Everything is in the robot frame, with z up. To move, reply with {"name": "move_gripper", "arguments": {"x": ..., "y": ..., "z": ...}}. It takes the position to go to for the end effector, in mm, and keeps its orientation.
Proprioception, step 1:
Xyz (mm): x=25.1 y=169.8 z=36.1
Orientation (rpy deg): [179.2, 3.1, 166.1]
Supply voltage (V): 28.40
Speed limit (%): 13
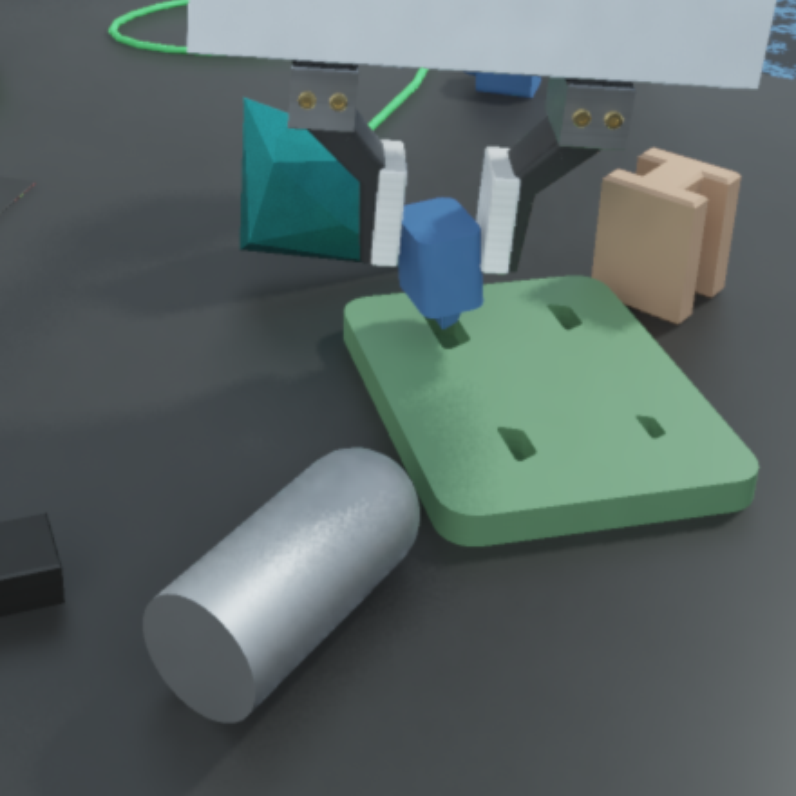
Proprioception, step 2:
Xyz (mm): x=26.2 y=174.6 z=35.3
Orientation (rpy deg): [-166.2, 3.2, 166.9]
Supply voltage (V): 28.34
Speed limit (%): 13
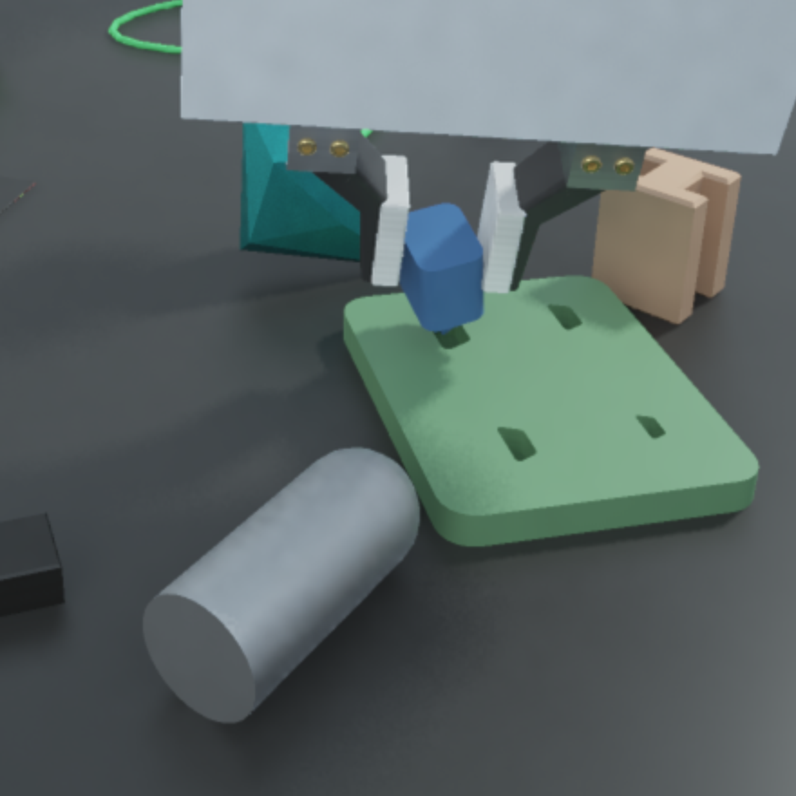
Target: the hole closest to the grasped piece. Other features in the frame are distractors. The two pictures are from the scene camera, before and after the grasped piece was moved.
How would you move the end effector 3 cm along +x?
{"name": "move_gripper", "arguments": {"x": 56.2, "y": 174.6, "z": 35.3}}
